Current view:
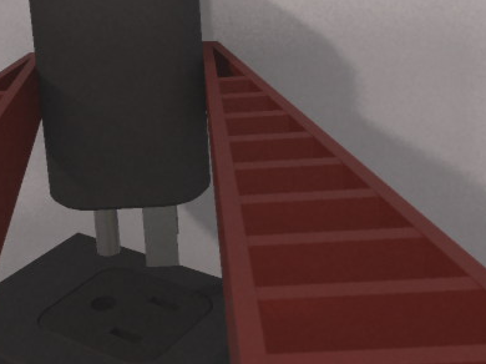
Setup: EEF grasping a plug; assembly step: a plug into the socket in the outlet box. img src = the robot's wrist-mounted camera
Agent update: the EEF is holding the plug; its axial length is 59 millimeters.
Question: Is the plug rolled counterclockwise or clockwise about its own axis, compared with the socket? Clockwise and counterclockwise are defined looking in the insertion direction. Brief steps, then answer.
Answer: Across its leading end, its midline runs from [97, 253] to [178, 248]
Matched to the socket, that would run from [107, 240] to [171, 261]
So it's rolled about 36° counterclockwise
Answer: Counterclockwise

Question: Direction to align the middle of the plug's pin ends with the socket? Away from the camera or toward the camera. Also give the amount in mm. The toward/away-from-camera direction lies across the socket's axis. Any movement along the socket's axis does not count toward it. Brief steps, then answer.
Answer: Leading end at [138, 250], socket at [125, 311]
Gap along the axis ≈ 12.3 mm
Pushed straight in, it lands at [142, 304]
Its miss has a component of 5.1 px away from the camera
Scale that way ≈ 2.74 px/mm
Offset = 5.1 / 2.74 = 1.9 mm
Answer: Toward, 1.9 mm

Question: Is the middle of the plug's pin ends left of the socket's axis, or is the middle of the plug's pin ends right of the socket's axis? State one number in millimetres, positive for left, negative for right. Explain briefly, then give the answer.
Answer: Leading end at [138, 250], socket at [125, 311]
Gap along the axis ≈ 12.3 mm
Pushed straight in, it lands at [142, 304]
Its miss has a component of 17.7 px right
Scale that way ≈ 4.9 px/mm
Offset = 17.7 / 4.9 = 3.6 mm
Answer: -3.6

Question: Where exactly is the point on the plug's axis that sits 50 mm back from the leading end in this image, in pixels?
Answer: [117, 11]

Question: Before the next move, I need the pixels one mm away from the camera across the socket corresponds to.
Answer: 2.8

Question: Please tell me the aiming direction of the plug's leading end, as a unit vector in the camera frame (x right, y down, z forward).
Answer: [0.08, 0.97, 0.25]
